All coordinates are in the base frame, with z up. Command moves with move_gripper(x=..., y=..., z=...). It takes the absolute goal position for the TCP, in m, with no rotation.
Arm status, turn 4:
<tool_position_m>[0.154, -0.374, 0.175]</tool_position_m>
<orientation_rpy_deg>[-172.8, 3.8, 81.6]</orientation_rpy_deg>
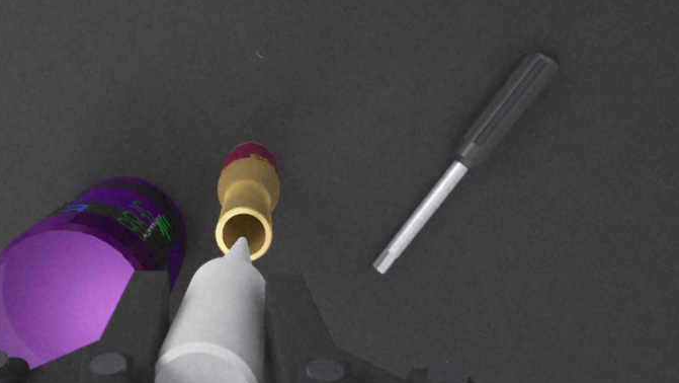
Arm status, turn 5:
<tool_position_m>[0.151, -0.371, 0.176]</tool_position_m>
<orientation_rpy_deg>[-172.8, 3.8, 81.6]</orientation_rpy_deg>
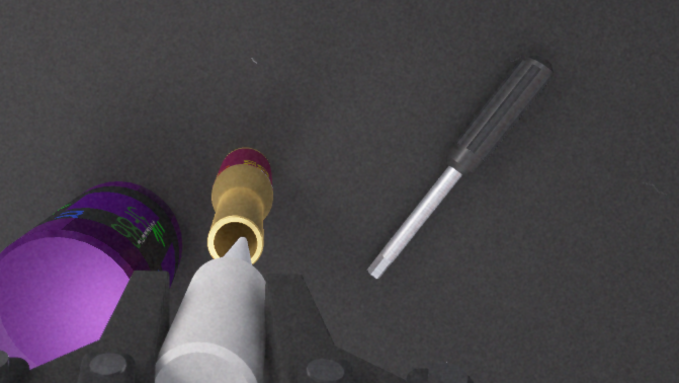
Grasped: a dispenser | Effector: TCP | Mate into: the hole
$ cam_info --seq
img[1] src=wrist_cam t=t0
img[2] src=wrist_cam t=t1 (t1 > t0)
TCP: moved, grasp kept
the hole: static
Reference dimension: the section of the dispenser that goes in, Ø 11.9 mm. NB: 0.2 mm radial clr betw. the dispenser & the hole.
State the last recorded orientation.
[-172.8, 3.8, 81.6]

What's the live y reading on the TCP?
-0.371 m
